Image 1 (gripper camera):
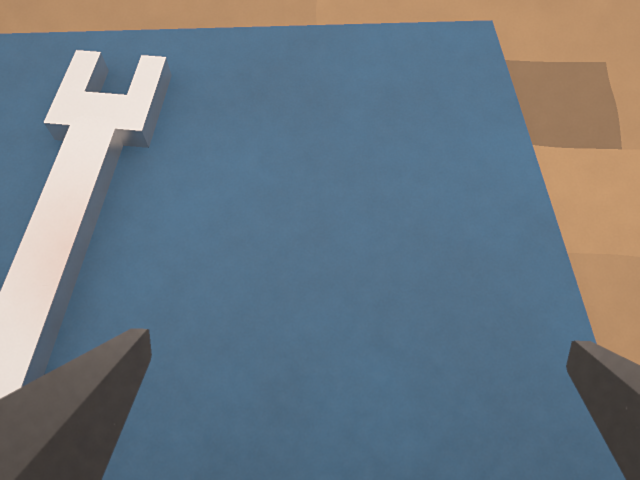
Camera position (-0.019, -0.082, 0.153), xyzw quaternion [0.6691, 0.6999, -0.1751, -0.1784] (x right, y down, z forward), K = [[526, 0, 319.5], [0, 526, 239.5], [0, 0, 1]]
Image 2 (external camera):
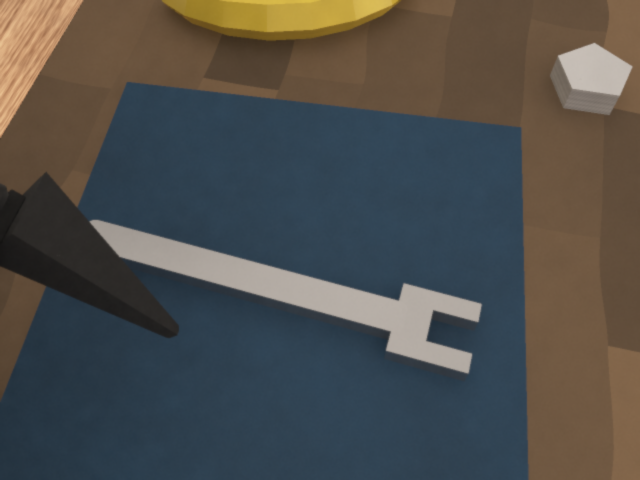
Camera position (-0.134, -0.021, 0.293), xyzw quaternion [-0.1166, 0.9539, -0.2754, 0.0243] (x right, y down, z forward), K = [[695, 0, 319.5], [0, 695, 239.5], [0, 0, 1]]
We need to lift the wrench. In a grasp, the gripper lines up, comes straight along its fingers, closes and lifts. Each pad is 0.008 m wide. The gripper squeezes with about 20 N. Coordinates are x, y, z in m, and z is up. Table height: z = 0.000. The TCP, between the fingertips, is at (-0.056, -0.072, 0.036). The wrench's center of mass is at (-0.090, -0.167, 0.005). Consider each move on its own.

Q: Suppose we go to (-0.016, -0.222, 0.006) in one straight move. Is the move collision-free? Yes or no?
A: No

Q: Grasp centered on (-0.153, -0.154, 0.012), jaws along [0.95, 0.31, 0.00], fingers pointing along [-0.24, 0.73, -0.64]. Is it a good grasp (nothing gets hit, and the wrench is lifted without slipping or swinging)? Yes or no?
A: No

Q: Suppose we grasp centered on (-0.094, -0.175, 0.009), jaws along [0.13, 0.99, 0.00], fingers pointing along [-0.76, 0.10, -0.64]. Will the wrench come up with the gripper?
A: Yes.

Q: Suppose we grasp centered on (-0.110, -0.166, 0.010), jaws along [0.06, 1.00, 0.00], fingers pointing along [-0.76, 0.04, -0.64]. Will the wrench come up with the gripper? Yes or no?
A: Yes

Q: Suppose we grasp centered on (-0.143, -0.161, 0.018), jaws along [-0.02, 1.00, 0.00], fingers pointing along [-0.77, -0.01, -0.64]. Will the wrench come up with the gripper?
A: No.

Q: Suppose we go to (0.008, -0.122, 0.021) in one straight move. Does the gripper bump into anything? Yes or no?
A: No
